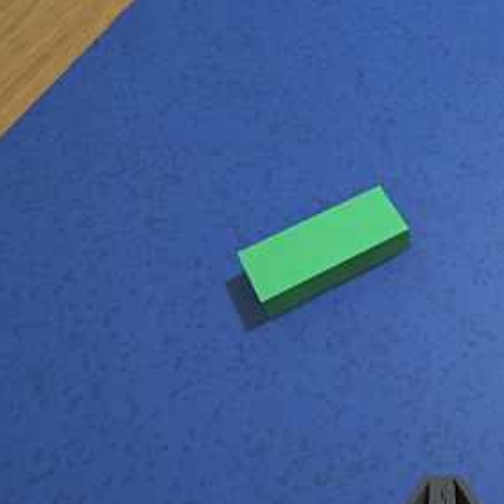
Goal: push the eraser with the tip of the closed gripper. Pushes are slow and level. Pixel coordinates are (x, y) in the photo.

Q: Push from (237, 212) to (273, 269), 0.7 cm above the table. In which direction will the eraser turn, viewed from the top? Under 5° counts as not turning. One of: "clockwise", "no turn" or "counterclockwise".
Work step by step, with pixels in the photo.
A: In the photo, it goes mostly down.
The center of mass is at (326, 249).
The push's line passes left of the center of mass.
Pushing down, left of the center of mass, turns it counterclockwise.
Answer: counterclockwise
